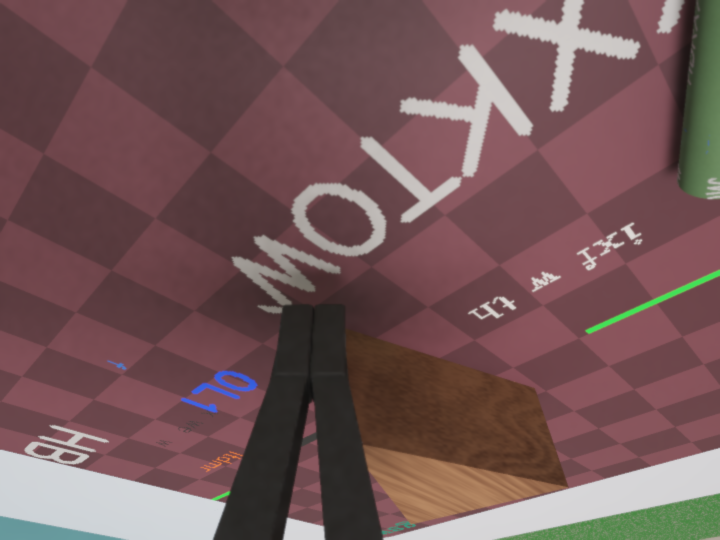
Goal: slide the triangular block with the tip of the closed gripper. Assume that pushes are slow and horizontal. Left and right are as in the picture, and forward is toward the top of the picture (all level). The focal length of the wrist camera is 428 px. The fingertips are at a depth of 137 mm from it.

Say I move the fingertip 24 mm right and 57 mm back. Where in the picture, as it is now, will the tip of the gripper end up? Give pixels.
(383, 405)

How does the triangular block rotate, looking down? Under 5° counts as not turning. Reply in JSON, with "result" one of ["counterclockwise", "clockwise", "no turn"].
{"result": "counterclockwise"}

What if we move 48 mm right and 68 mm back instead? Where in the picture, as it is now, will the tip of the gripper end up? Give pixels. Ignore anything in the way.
(438, 415)

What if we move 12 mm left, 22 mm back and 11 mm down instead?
(290, 333)

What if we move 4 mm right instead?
(328, 320)
